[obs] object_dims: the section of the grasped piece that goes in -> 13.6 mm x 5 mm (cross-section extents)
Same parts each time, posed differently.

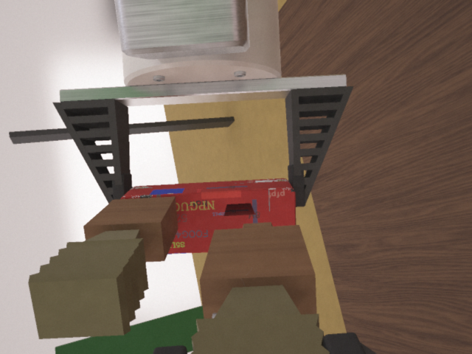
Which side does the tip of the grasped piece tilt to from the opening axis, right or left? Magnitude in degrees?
right, 3°
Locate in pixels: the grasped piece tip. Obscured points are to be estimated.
(257, 228)

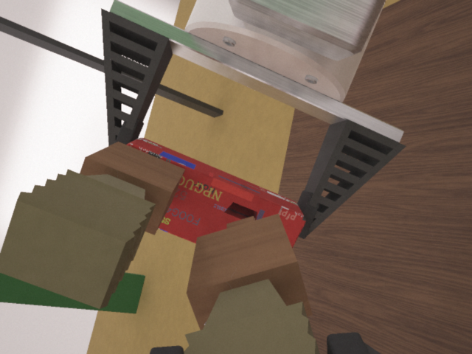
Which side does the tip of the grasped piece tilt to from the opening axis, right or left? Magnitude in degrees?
left, 1°
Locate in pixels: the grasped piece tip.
(242, 225)

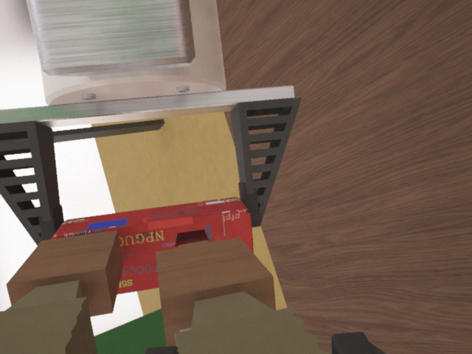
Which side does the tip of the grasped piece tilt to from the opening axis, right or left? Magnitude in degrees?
left, 4°
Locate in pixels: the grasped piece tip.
(193, 248)

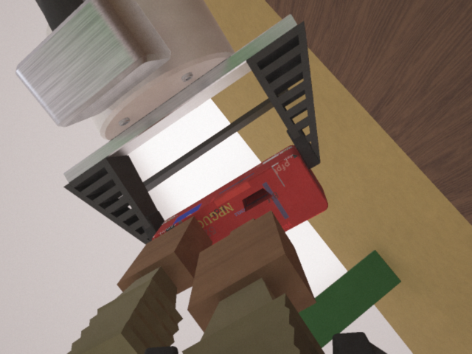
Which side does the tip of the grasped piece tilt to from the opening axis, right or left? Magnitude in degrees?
left, 6°
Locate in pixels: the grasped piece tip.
(245, 230)

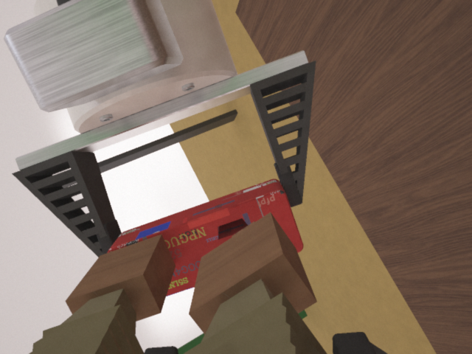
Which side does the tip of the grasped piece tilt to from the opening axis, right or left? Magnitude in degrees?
right, 1°
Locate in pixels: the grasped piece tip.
(246, 233)
